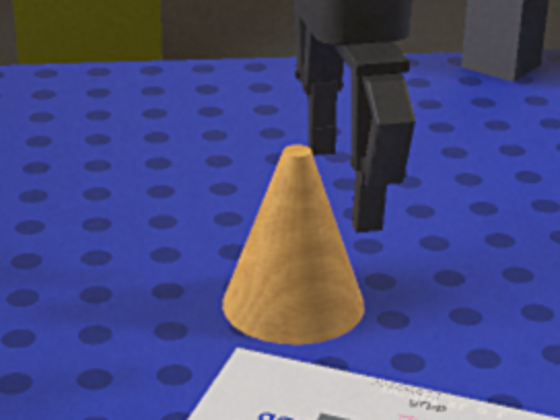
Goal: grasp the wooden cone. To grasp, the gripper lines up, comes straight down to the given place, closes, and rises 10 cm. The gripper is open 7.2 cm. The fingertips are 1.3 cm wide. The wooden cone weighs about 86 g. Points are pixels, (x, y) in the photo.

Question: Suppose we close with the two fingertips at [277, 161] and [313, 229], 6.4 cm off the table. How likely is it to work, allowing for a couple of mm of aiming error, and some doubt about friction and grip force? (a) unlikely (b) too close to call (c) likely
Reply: c
